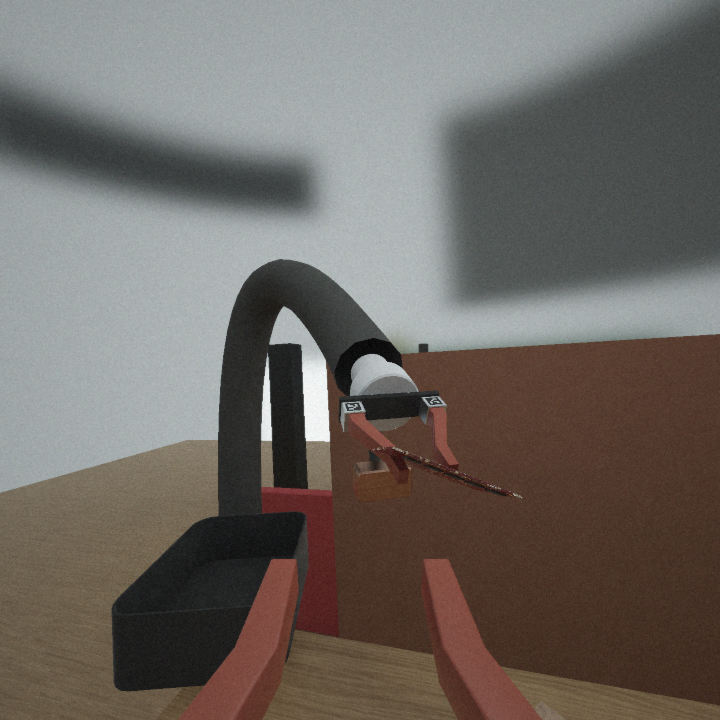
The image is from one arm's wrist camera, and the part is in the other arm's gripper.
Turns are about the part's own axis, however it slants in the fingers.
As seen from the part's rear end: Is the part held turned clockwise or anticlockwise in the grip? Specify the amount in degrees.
Anticlockwise, 25°
